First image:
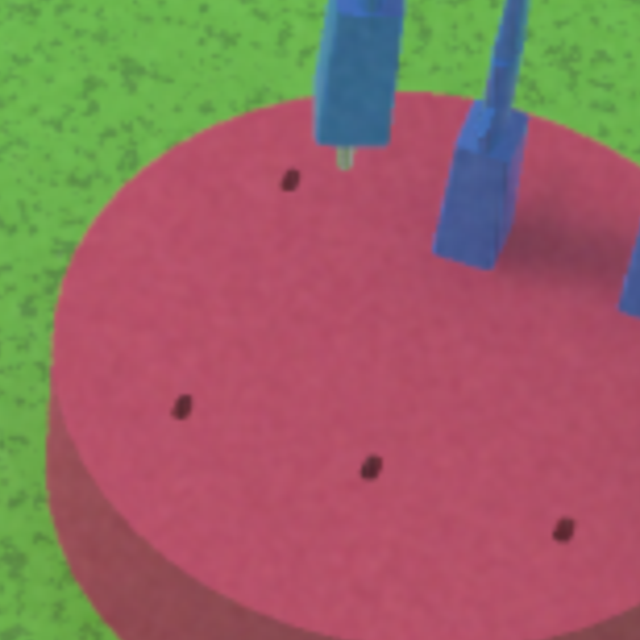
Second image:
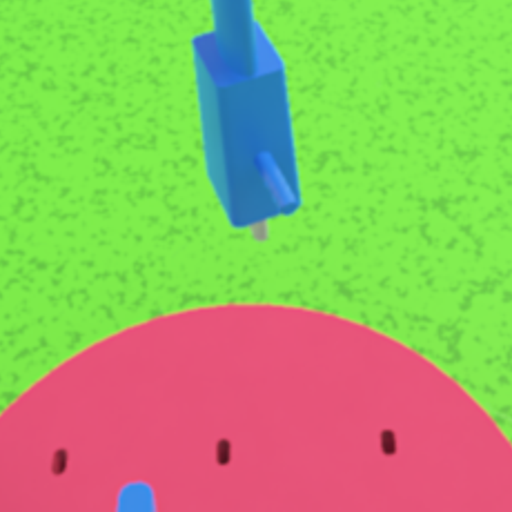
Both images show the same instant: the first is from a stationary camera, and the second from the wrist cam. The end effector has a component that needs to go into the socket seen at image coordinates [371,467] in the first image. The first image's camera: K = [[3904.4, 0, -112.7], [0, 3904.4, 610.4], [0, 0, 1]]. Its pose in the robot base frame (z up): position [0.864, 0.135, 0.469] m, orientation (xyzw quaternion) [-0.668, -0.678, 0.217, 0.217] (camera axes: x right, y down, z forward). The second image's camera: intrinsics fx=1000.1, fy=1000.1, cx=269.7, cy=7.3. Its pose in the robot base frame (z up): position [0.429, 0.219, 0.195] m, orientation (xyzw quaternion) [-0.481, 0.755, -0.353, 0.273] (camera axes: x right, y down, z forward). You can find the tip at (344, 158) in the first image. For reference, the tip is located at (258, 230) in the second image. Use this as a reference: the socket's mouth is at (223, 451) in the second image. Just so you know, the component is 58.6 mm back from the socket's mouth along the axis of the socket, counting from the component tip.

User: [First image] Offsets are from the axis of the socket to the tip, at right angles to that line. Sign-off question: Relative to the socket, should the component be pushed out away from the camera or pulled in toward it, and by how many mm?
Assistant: In toward the camera, 3.7 mm
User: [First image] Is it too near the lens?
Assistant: No
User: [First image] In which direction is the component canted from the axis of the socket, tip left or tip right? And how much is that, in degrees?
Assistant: 0 deg
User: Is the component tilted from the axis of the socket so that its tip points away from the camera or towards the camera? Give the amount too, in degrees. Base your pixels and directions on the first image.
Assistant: 0 deg
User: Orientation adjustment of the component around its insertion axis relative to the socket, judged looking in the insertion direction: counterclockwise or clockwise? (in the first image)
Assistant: clockwise
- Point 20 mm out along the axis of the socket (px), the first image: (386, 378)
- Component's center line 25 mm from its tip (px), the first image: (364, 24)
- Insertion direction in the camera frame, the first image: [0.00, 0.58, 0.81]
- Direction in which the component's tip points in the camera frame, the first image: [0.00, 0.58, 0.81]
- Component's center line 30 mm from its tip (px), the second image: (238, 62)
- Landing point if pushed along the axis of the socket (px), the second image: (285, 457)
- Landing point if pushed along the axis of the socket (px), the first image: (303, 436)
